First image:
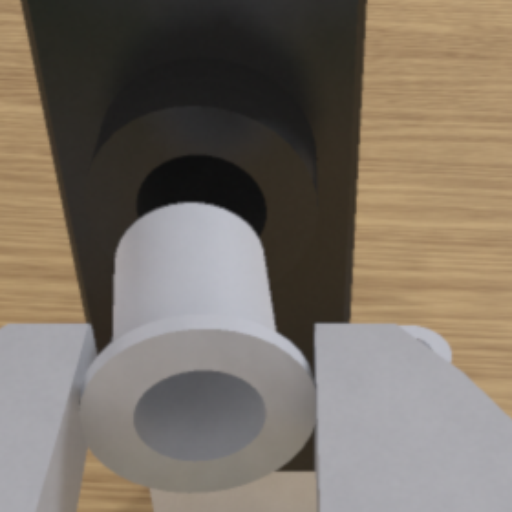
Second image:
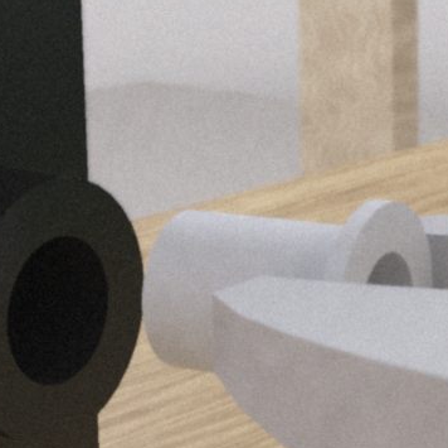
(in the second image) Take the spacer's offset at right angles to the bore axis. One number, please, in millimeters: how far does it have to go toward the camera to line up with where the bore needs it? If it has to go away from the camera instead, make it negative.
-1 mm

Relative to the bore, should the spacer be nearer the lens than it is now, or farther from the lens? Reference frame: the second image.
Farther

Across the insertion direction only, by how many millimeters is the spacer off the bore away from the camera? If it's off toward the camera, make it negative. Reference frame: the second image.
-1 mm

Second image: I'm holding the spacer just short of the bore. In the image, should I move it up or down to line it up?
down

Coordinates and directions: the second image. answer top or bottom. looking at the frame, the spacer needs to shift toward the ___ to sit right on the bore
bottom

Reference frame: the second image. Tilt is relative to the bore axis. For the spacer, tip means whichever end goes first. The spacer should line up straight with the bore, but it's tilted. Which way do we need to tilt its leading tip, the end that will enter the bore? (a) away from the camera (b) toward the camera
a

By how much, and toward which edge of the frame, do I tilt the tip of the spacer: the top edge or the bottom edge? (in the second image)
3° toward the top edge

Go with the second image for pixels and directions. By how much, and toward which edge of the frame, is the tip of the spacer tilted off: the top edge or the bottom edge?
3° toward the bottom edge
